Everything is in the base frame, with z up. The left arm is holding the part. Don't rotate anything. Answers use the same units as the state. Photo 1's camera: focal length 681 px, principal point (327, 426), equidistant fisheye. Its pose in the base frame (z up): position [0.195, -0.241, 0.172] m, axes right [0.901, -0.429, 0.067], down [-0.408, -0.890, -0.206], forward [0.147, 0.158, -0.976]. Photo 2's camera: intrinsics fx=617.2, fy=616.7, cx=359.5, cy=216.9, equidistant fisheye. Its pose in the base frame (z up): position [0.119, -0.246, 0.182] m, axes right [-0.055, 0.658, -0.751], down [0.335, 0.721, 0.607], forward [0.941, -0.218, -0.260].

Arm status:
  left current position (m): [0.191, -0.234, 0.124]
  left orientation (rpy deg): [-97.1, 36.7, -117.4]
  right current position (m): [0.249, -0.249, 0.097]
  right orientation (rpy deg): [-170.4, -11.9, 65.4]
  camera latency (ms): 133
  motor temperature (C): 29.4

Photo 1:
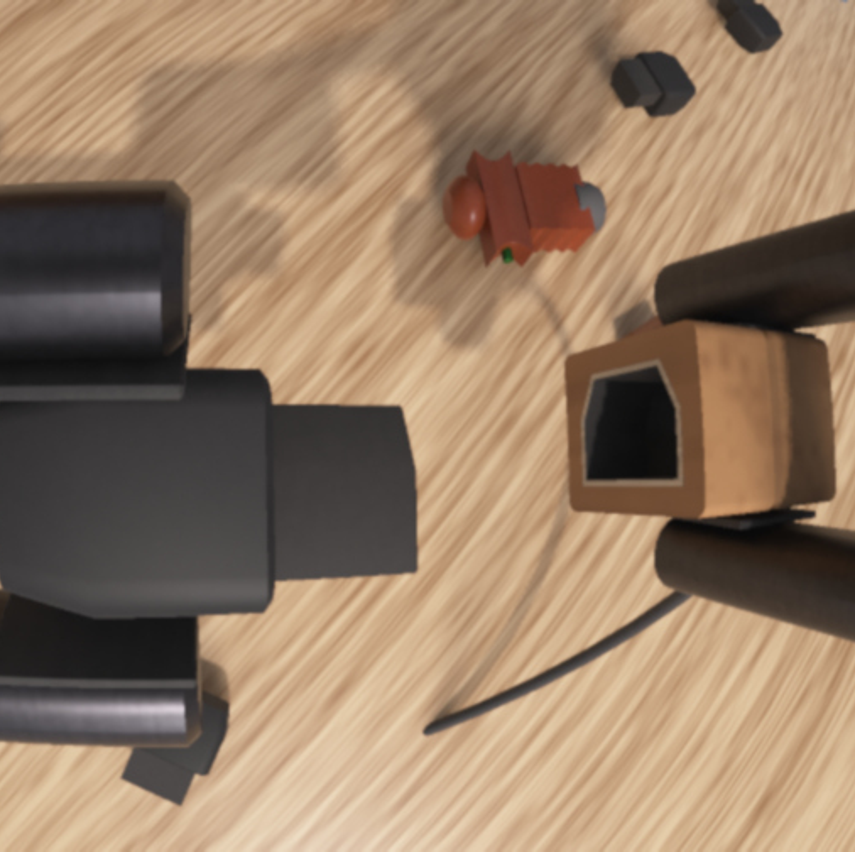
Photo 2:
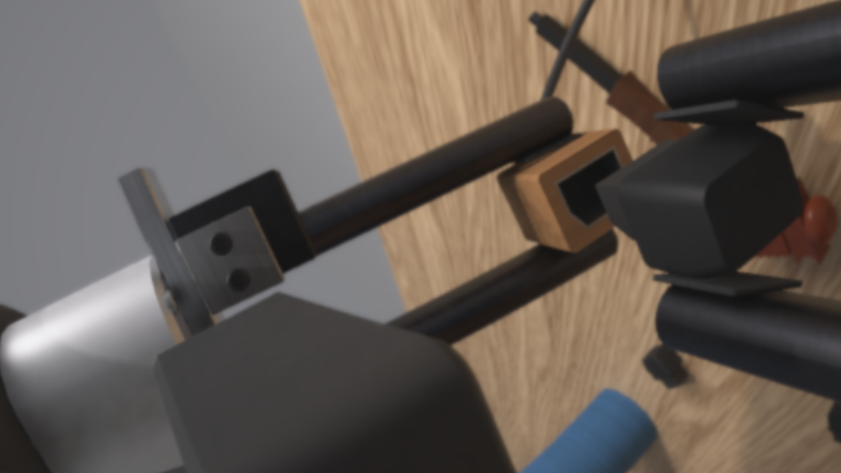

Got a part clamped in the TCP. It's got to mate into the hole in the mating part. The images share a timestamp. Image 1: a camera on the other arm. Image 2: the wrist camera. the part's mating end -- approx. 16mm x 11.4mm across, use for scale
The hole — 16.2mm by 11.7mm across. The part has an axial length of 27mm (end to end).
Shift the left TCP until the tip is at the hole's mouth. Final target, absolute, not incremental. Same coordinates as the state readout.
[0.221, -0.239, 0.111]
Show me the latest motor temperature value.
29.4 C
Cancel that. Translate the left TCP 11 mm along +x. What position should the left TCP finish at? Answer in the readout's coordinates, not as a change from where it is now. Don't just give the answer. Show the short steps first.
Now at [0.191, -0.234, 0.124]
Move by [0.011, 0.000, 0.000]
x: 0.191 + 0.011 = 0.202
y: -0.234 + 0.000 = -0.234
z: 0.124 + 0.000 = 0.124
So: [0.202, -0.234, 0.124]
